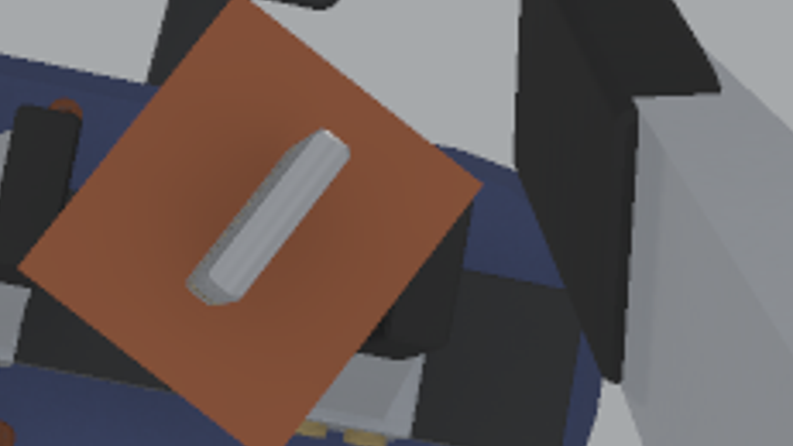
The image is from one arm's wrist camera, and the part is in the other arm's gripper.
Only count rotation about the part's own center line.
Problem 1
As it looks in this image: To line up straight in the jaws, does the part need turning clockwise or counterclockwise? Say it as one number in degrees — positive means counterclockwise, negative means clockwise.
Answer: 26.7
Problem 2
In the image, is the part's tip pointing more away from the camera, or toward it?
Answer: toward
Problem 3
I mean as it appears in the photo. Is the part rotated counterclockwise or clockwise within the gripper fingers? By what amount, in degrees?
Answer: clockwise, 26.7 deg
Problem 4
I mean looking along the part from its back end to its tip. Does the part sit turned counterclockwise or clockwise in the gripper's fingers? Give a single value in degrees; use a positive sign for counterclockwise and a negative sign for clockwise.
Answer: 26.7
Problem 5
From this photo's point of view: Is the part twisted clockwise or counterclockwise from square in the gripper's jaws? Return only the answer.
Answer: clockwise
